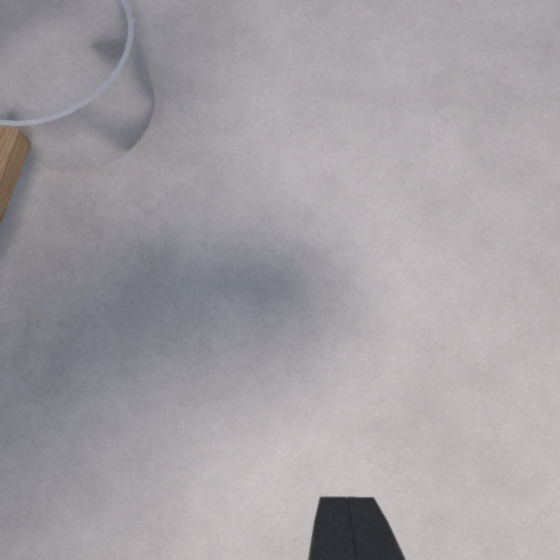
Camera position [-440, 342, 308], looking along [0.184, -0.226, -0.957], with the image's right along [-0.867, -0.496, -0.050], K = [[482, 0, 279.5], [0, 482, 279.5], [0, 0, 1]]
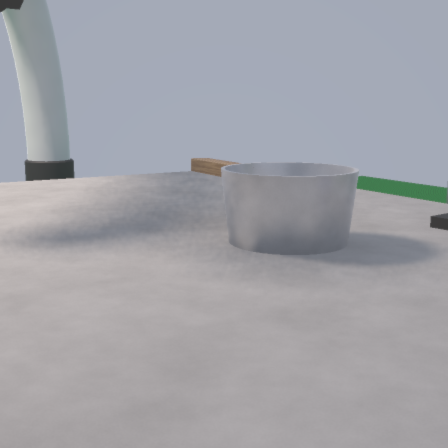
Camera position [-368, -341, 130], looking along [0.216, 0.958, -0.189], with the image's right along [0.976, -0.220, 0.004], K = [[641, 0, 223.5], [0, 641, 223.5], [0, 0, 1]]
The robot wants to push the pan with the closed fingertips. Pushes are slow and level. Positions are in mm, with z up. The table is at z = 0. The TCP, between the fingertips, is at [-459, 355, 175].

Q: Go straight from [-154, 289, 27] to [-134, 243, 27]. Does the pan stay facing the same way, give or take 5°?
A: No

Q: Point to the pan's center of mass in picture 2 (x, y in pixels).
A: [283, 211]
